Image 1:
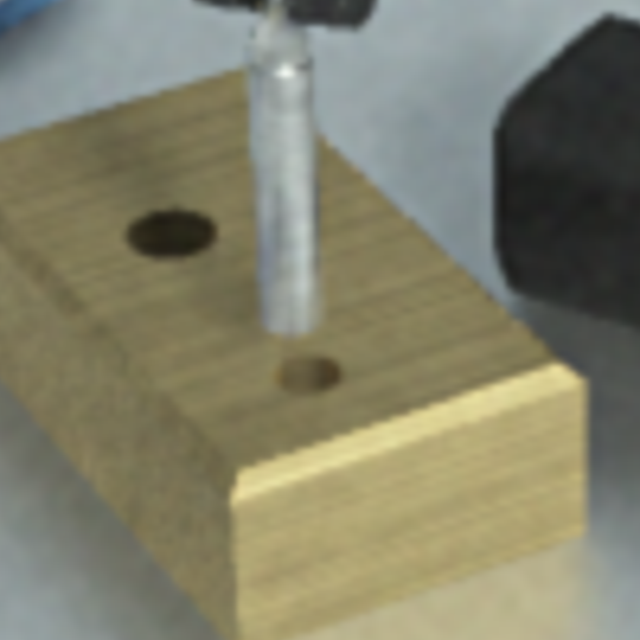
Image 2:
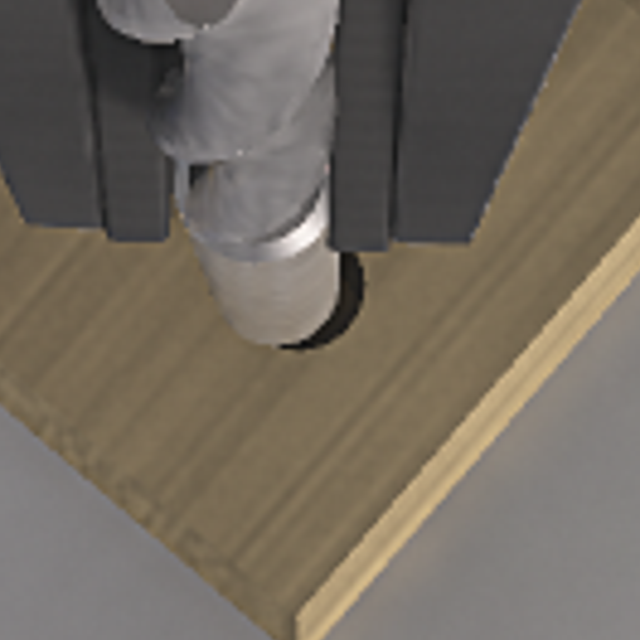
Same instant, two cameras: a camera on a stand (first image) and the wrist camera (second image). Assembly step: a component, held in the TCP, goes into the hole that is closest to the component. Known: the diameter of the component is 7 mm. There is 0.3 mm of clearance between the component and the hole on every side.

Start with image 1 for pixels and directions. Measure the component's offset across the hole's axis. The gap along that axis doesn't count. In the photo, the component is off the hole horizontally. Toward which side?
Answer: The left side

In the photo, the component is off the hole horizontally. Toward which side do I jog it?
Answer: The right side

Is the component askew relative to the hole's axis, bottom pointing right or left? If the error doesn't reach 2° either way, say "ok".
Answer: ok

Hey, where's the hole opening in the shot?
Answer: [307, 374]

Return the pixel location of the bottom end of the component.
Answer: [292, 322]

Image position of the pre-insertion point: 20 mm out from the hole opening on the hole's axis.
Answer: [300, 218]

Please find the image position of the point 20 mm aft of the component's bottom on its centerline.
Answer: [284, 165]

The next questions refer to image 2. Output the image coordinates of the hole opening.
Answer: [299, 285]

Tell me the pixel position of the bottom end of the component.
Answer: [275, 283]

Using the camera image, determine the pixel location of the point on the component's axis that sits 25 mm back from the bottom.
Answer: [262, 210]

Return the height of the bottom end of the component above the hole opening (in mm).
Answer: 7

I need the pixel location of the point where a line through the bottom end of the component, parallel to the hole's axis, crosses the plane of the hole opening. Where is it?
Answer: [278, 299]

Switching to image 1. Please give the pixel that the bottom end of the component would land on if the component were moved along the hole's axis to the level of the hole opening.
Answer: [295, 376]

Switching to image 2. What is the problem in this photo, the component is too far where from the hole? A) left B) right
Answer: A

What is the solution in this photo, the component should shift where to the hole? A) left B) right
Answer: B
